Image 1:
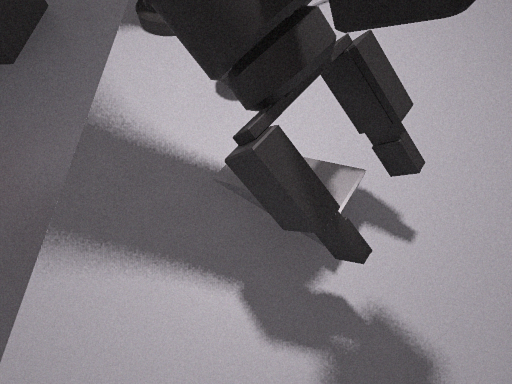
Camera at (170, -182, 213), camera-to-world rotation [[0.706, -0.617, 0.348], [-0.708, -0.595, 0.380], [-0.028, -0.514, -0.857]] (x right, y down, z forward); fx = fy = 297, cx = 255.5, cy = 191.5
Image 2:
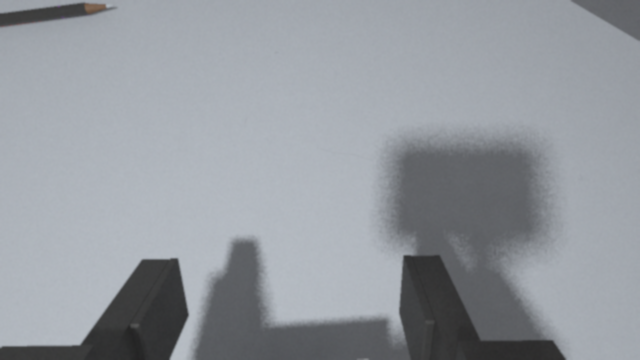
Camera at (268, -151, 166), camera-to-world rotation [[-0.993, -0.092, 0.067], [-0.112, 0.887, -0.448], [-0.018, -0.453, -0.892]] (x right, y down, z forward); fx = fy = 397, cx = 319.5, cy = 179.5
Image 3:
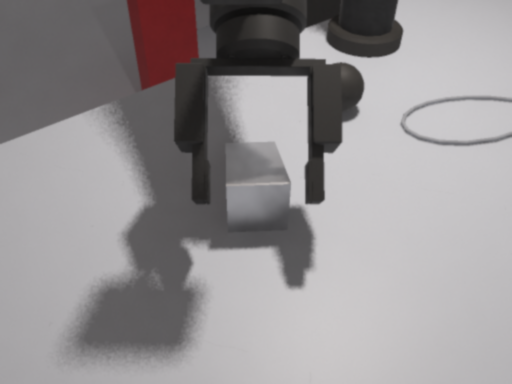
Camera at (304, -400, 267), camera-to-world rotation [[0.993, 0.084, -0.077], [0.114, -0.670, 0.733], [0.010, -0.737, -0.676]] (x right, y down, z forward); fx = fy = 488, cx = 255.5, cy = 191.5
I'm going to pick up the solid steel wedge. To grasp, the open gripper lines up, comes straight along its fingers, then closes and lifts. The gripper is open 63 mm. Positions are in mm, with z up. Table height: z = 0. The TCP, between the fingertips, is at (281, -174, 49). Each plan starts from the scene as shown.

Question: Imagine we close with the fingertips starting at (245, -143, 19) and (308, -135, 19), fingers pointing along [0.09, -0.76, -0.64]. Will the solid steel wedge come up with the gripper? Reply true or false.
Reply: true

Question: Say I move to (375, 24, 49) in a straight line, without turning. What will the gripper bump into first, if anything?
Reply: The solid steel wedge

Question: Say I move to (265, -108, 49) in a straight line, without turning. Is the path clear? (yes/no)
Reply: yes

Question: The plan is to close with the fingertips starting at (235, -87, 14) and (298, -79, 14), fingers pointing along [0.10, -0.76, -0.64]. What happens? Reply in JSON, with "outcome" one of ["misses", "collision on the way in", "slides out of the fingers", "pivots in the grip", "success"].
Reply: {"outcome": "pivots in the grip"}

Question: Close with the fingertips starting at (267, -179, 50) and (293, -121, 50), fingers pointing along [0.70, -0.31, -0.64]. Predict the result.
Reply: It slips out of the fingers as they lift.

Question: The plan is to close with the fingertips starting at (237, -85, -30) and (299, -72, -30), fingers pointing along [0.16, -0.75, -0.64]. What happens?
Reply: A finger hits the table on the way in.
